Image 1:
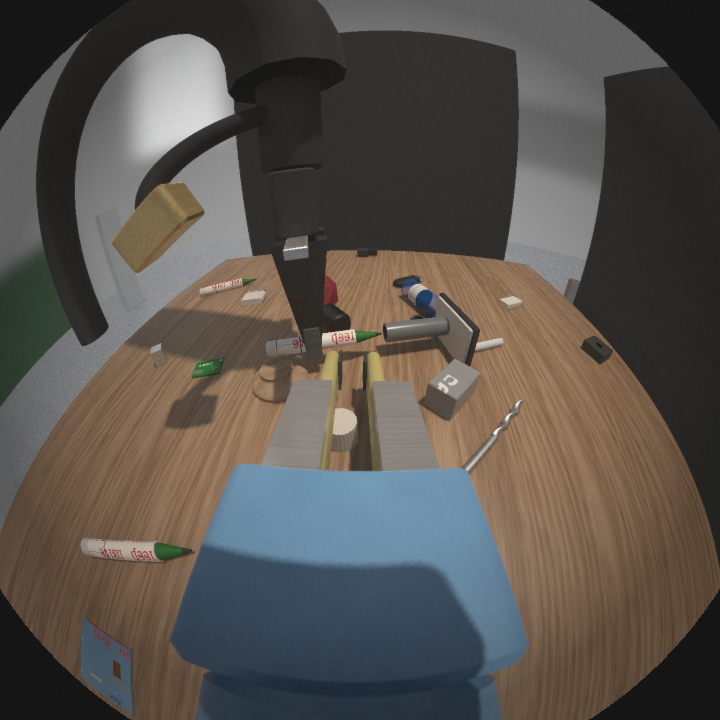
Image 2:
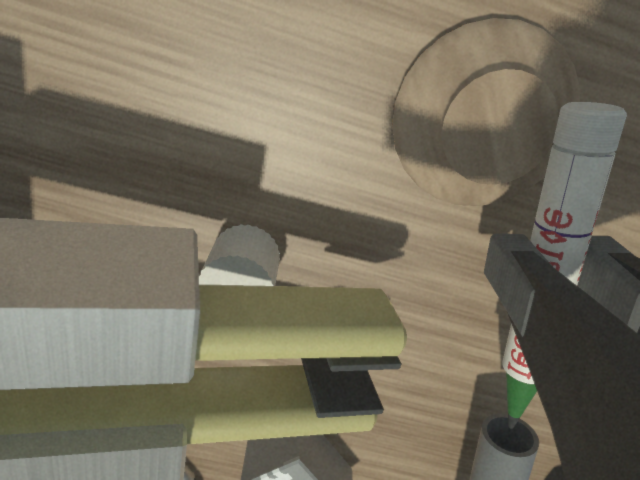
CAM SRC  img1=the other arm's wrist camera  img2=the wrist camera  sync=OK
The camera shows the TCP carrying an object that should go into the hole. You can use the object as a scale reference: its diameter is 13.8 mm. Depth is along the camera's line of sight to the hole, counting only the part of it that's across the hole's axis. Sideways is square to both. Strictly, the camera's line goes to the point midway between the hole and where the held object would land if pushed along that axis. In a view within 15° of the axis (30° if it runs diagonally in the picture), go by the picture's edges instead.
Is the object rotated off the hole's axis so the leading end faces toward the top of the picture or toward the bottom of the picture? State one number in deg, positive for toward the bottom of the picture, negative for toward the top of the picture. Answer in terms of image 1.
-0.2
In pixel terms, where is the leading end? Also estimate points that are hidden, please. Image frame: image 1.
(381, 333)
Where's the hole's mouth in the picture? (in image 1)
(385, 332)
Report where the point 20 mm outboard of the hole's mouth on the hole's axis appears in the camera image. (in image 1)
(363, 335)
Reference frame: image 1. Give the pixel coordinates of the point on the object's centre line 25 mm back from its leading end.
(354, 337)
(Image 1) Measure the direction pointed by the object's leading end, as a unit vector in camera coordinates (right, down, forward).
[0.98, -0.14, 0.13]
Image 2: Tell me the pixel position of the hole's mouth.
(510, 434)
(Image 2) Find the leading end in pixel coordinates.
(510, 427)
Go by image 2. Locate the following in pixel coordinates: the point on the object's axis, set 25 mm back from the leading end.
(526, 366)
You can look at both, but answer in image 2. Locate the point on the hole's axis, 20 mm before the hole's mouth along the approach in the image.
(522, 387)
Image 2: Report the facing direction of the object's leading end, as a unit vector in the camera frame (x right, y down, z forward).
[-0.01, 0.90, 0.44]
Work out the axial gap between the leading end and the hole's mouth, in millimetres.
3.0
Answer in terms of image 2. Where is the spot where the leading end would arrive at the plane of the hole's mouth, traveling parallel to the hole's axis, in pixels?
(509, 433)
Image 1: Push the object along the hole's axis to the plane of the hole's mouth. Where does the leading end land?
(385, 333)
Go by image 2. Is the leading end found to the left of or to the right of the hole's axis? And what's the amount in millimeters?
0.3 mm left
